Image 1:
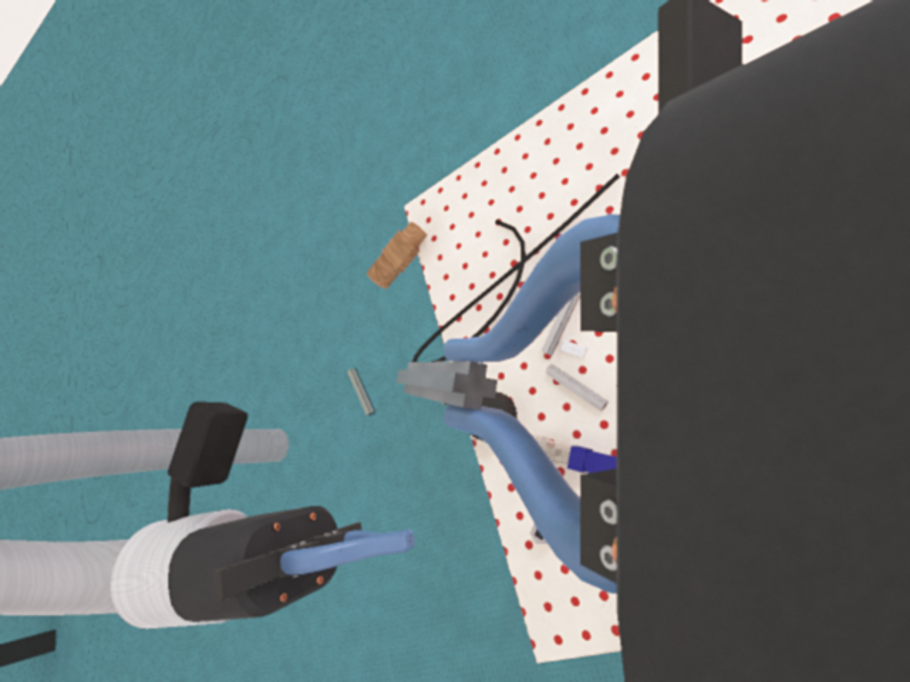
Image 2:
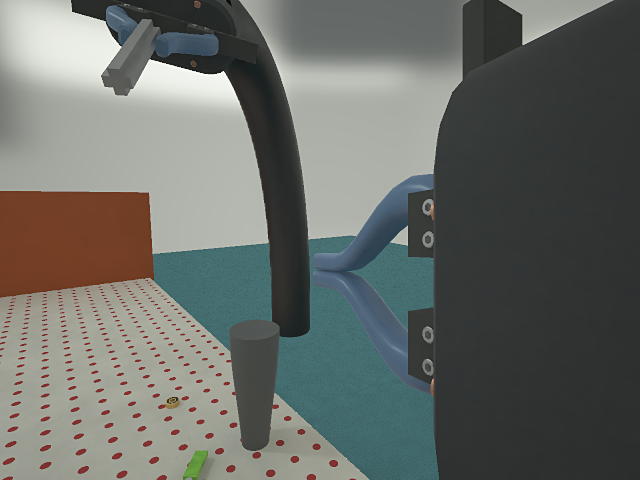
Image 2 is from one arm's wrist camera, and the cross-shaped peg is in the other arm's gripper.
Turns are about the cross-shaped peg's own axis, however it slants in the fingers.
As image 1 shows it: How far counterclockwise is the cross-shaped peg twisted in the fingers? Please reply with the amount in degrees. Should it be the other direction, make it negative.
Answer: -10
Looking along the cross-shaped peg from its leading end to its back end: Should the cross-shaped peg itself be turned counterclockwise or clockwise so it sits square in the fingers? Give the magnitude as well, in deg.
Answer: clockwise, 10°
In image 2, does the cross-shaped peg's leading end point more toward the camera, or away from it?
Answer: toward
